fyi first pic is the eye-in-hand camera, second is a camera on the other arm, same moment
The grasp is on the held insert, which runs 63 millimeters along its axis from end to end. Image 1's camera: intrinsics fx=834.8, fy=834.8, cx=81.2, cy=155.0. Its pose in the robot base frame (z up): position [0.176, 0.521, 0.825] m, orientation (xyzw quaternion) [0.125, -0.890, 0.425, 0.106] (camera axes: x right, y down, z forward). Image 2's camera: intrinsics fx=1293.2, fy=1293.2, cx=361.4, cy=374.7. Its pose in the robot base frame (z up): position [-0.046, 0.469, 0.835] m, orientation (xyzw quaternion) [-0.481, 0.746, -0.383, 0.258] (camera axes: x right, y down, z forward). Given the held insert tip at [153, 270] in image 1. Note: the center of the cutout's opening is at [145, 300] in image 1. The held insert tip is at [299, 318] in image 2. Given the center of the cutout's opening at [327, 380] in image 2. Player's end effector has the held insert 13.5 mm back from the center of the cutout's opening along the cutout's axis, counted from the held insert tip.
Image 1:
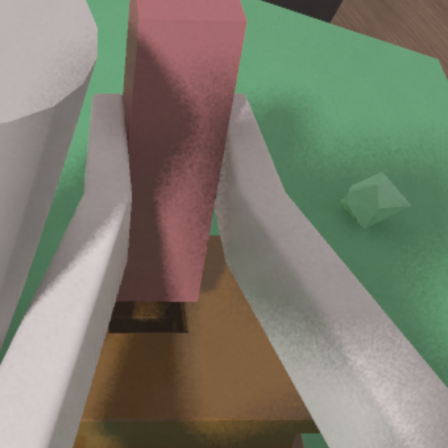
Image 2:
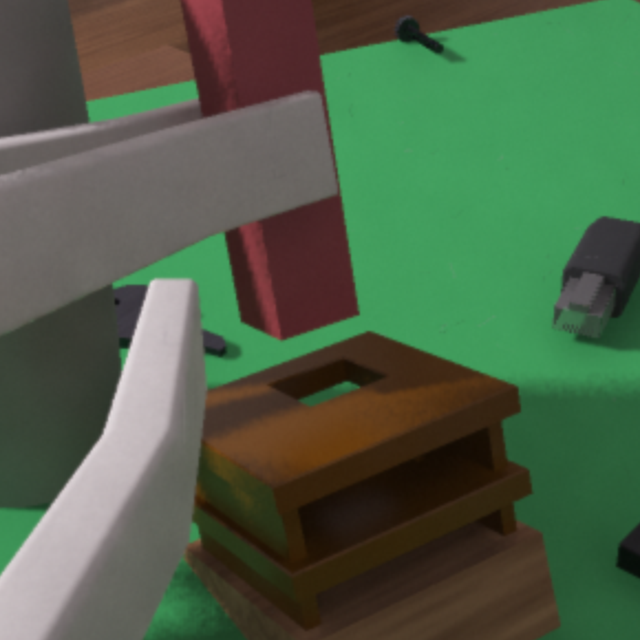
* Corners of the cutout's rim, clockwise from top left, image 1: [106, 271], [180, 271], [188, 331], [109, 331]
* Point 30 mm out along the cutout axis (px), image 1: [155, 199]
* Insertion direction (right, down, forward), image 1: [-0.01, 0.76, 0.65]
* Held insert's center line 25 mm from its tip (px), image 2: [276, 184]
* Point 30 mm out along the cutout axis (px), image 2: [297, 225]
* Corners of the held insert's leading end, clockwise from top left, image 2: [240, 322], [315, 297], [359, 314], [281, 341]
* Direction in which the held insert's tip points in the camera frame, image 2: [0.14, 0.92, 0.36]
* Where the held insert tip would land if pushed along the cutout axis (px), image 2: [313, 386]
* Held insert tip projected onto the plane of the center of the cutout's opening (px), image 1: [148, 313]

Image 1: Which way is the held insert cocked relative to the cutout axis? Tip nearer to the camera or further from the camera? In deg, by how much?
1° nearer

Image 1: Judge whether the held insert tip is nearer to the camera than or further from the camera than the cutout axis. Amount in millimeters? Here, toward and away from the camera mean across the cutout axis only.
3.3 mm nearer

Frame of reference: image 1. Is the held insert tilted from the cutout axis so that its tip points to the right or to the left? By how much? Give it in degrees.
1° left

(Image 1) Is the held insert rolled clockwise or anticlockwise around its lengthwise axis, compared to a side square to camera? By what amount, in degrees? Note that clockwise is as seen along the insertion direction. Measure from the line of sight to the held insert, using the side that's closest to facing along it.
10° anticlockwise
